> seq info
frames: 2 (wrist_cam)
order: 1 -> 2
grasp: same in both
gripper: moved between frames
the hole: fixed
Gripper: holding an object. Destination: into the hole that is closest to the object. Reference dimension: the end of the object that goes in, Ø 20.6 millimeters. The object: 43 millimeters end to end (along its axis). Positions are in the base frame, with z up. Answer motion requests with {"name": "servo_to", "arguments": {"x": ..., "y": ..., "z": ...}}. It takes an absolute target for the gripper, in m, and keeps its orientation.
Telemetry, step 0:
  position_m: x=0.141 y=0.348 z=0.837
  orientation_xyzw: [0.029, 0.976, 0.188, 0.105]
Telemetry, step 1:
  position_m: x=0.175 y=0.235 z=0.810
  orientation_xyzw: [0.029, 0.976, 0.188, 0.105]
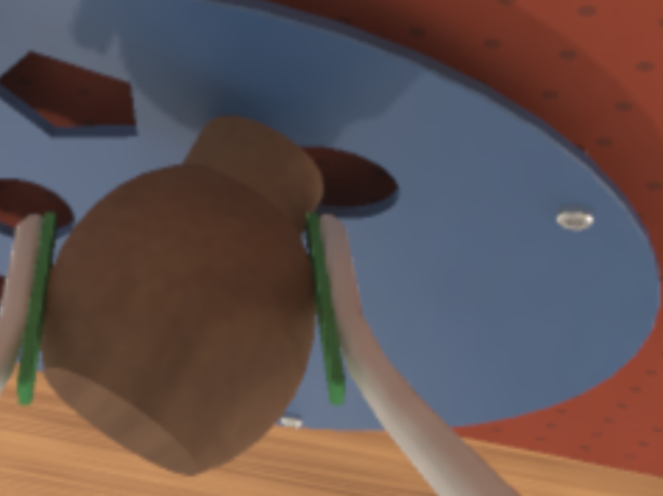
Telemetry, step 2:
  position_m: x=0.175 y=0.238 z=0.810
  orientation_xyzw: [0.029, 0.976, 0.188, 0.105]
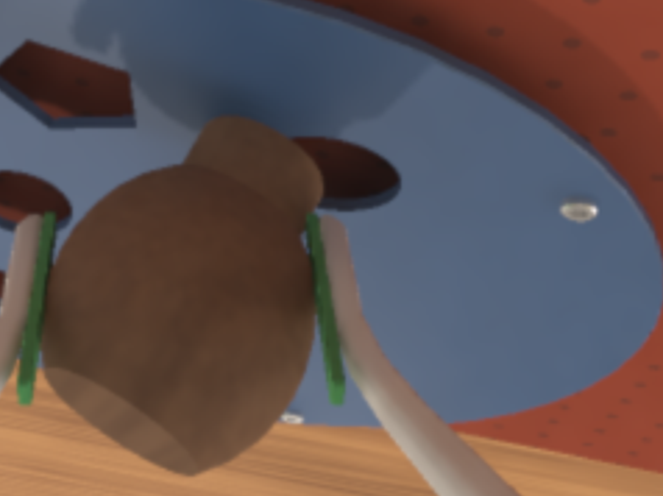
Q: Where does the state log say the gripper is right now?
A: x=0.175 y=0.238 z=0.810
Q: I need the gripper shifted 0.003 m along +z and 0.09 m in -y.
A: {"name": "servo_to", "arguments": {"x": 0.175, "y": 0.148, "z": 0.813}}
